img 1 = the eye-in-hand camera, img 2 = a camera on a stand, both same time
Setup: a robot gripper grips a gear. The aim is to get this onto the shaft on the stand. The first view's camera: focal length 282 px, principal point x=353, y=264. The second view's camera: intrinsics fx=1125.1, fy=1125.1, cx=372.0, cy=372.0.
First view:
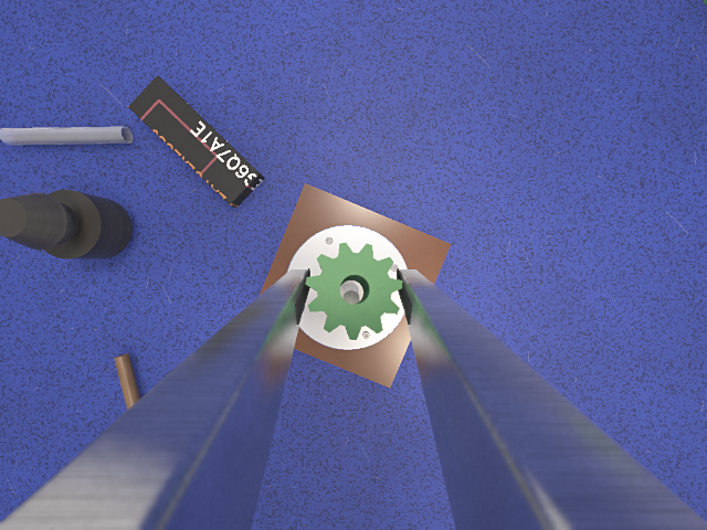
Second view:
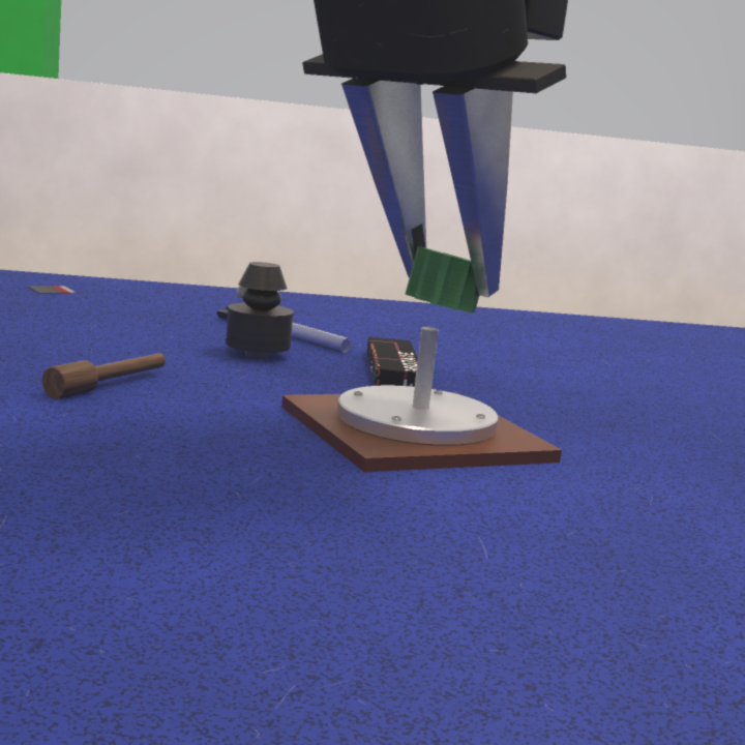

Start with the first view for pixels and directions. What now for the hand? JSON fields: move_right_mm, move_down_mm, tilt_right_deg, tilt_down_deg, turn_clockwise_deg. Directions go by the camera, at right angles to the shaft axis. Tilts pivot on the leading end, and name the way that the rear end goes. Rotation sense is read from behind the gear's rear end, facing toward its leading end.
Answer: {"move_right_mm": -0.1, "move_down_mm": 4.8, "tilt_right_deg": -4, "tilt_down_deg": 10, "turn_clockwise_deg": 0}
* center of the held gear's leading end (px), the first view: x=351, y=292
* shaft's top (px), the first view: x=351, y=299
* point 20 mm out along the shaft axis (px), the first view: x=350, y=306
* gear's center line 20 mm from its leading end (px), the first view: x=354, y=289
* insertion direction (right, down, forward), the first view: [0.00, -0.03, 1.00]
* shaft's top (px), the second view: x=429, y=328
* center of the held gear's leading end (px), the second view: x=439, y=303
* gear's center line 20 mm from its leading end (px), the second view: x=450, y=262
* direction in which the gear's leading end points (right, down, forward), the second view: [-0.26, 0.96, 0.14]
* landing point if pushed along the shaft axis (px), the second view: x=436, y=328
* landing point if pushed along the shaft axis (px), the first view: x=351, y=289
